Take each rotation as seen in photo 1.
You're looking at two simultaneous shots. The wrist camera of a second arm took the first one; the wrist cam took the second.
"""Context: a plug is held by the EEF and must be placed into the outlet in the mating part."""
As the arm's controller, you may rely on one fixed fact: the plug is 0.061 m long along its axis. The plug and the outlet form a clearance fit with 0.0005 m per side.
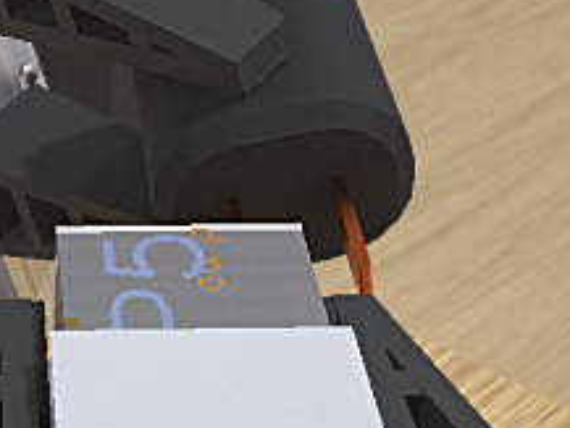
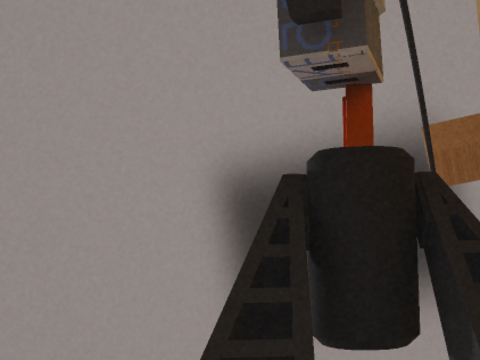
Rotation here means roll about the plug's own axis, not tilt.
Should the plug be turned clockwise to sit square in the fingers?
No
